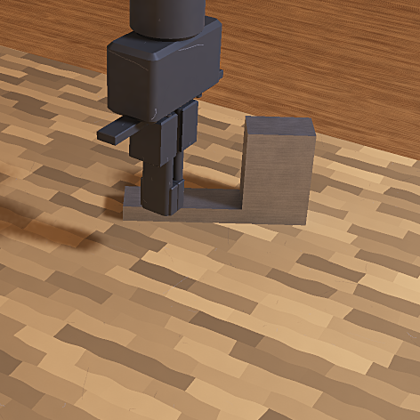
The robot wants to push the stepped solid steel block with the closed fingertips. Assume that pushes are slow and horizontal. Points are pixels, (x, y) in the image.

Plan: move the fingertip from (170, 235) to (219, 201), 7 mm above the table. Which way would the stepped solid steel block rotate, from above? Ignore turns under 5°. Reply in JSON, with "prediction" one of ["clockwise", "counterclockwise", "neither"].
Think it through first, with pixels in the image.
In the image, it goes mostly right.
The center of mass is at (254, 178). Projected to the push's height, it's at (251, 205).
The push's line passes above the center of mass.
Pushing right, above the center of mass, turns it clockwise.
Answer: {"prediction": "clockwise"}
